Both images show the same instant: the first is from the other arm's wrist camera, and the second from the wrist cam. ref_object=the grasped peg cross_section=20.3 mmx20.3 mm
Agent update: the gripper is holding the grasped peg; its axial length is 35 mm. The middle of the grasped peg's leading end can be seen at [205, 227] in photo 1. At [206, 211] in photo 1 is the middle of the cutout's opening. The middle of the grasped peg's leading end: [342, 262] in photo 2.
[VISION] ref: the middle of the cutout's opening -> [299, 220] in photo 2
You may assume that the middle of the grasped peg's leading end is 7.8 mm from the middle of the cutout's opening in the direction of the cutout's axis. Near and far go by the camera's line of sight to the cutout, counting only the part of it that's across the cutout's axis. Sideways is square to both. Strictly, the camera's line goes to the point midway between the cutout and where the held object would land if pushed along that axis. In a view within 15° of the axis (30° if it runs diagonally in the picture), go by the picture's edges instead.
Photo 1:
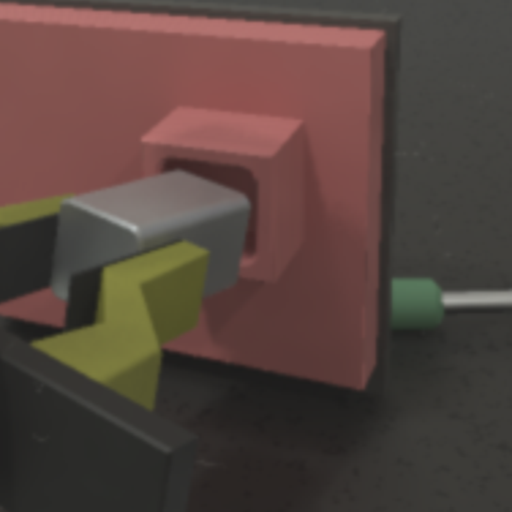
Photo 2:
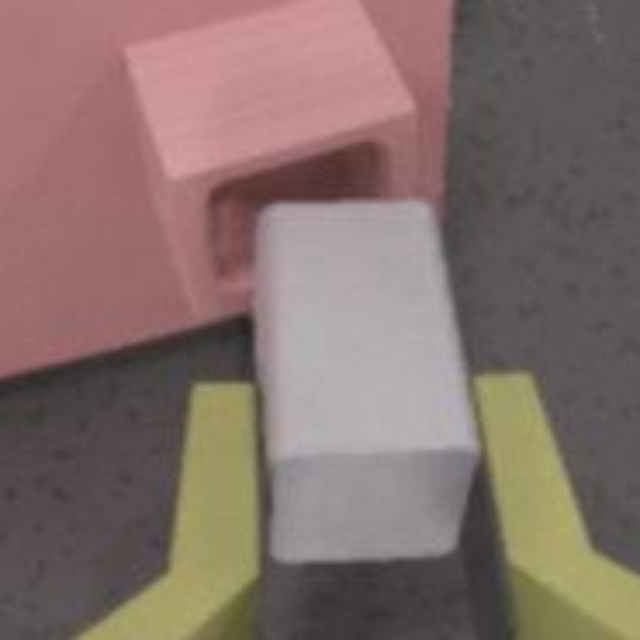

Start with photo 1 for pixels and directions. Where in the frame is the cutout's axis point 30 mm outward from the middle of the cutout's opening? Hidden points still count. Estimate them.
[150, 274]

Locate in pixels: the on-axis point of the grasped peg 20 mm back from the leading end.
[144, 247]

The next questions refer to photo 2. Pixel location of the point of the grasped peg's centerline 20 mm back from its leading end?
[357, 392]

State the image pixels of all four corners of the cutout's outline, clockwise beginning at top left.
[206, 191], [383, 140], [381, 245], [222, 293]

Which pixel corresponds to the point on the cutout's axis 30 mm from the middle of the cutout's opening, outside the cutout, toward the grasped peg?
[388, 426]

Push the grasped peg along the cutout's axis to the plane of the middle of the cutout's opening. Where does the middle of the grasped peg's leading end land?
[320, 213]

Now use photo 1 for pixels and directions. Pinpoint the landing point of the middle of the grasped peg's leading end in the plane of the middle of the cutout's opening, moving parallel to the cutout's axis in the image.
[218, 212]

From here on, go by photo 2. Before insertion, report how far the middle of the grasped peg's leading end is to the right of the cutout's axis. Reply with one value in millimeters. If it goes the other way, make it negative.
2.7

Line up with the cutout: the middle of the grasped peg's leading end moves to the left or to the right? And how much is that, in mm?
left, 2.7 mm

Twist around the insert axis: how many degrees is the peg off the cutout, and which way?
6.3°, clockwise

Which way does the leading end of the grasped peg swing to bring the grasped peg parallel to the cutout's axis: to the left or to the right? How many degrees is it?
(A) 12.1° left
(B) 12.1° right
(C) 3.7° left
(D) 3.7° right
A

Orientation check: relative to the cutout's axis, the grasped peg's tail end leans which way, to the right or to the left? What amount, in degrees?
left, 12.1°

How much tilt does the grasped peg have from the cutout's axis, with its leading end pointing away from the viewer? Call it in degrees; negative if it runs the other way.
13.7
